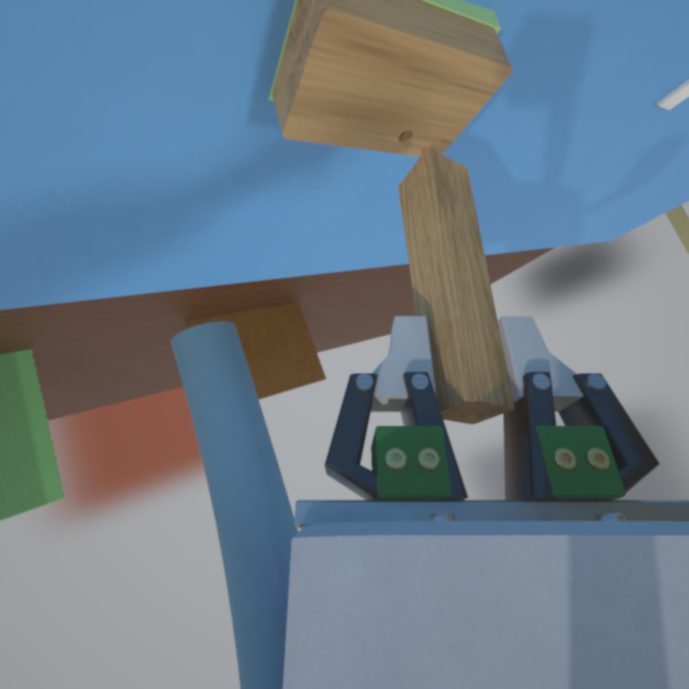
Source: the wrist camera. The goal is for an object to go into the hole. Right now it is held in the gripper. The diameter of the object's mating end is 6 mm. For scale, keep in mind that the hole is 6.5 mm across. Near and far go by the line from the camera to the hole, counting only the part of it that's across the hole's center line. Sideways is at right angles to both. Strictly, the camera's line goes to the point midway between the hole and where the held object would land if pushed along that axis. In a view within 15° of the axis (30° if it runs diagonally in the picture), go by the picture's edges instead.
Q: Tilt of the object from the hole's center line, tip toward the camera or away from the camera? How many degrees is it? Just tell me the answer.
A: away, 20 degrees
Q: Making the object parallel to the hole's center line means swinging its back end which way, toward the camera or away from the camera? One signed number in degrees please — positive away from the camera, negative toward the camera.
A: +20
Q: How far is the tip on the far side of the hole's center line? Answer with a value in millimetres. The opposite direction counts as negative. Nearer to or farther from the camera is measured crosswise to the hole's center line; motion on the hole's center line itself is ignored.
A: +4.7
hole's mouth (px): (405, 136)
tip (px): (427, 152)
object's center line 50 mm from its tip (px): (441, 235)
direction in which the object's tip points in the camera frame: [0.00, -0.88, 0.48]
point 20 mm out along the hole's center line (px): (418, 174)
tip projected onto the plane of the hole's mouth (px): (421, 135)
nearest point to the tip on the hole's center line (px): (411, 153)
